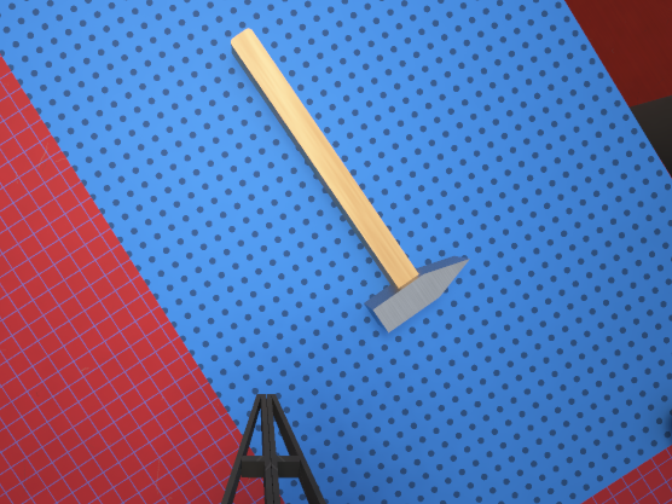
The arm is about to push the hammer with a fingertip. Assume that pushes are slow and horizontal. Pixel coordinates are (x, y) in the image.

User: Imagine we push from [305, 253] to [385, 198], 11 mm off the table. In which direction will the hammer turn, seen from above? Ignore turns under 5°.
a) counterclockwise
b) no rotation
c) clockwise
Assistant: c
